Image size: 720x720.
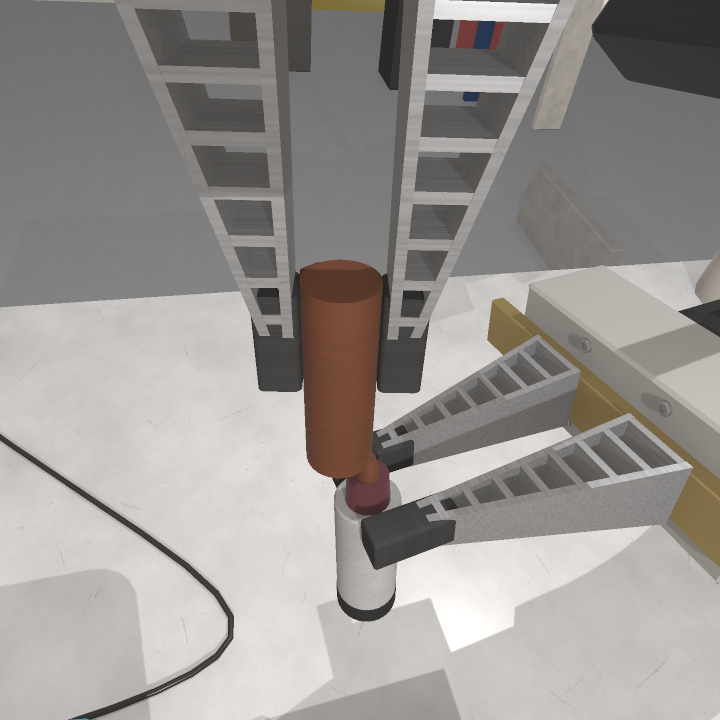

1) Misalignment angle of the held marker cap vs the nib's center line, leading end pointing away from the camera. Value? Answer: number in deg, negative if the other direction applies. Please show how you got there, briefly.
If it were straight, the held marker cap would be seen about 44° from end-on
It's seen about 41° from end-on
Its tail end leans 44 - 41 = 3° towards the camera, so its leading end points away from the camera
Answer: +3

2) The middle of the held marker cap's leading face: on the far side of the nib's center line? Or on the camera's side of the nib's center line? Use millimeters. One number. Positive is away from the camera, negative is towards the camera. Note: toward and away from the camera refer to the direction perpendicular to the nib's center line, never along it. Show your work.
Leading end at (338, 453), nib at (368, 457)
Gap along the axis ≈ 2.1 mm
Pushed straight on, it lands at (339, 458)
Its miss has a component of 1.4 px towards the camera
Scale that way ≈ 2.7 px/mm
Offset = 1.4 / 2.7 = 0.5 mm
Answer: -0.5

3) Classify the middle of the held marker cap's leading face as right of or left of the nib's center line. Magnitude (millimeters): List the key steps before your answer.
Leading end at (338, 453), nib at (368, 457)
Gap along the axis ≈ 2.1 mm
Pushed straight on, it lands at (339, 458)
Its miss has a component of 29.2 px left
Scale that way ≈ 3.68 px/mm
Offset = 29.2 / 3.68 = 7.9 mm
Answer: Left, 7.9 mm

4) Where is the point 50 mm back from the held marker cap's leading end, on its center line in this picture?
(341, 295)

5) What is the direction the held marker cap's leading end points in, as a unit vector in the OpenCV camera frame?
[-0.03, 0.78, 0.63]

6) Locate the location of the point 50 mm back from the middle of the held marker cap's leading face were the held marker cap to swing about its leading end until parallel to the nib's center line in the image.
(334, 289)

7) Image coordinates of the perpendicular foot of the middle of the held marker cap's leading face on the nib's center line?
(368, 451)
